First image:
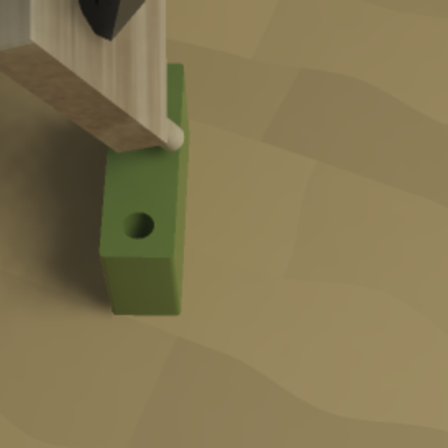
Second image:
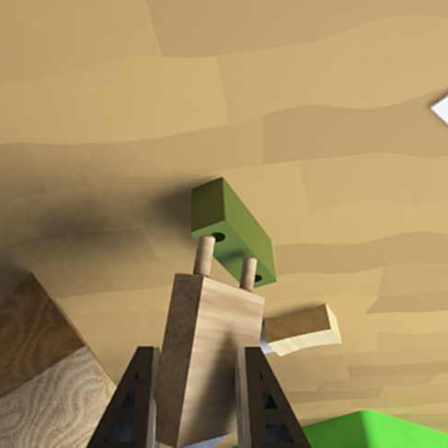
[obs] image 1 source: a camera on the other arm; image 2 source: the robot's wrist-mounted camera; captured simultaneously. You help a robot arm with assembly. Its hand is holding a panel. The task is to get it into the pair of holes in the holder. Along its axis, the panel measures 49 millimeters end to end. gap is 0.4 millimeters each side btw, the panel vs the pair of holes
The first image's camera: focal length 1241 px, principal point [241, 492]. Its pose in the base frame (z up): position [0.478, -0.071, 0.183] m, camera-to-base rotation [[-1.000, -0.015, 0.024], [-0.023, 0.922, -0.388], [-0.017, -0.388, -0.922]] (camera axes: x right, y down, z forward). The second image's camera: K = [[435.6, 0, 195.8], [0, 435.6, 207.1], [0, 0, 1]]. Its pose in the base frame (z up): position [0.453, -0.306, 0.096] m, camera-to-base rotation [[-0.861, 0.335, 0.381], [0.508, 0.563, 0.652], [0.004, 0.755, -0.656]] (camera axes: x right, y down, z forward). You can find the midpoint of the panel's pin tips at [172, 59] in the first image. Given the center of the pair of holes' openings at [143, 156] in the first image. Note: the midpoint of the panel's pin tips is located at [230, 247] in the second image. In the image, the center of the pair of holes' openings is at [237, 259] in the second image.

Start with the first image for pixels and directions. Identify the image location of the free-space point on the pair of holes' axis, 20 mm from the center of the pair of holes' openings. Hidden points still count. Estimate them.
[130, 70]

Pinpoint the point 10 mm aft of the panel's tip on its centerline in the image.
[144, 34]

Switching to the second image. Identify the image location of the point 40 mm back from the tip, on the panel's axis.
[208, 397]

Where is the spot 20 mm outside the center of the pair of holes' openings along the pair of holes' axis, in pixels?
[241, 316]

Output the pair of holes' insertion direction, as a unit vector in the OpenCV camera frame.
[0.00, -0.76, 0.66]

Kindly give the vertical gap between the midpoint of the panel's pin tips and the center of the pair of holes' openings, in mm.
6.2 mm

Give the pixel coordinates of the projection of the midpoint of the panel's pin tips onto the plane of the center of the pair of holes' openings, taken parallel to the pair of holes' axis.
[229, 230]

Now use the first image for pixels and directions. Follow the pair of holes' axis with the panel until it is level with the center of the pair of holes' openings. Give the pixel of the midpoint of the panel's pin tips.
[175, 86]

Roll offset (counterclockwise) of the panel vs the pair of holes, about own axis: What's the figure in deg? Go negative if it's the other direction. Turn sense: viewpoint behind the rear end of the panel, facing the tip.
-1

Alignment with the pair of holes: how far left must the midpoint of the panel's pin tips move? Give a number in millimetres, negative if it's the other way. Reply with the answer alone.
+6.7

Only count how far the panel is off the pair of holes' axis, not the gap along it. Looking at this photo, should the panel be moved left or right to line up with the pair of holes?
It should be moved left.

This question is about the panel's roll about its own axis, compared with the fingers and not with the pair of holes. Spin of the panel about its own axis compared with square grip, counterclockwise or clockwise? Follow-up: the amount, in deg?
Counterclockwise, 31°

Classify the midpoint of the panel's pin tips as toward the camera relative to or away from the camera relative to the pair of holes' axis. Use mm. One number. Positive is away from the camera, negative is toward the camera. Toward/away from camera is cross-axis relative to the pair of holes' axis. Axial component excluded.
+13.7

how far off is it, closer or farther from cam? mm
farther, 13.7 mm

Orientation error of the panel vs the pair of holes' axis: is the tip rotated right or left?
Right

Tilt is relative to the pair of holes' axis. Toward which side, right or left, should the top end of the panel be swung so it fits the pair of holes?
right

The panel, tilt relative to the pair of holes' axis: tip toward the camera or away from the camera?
Away
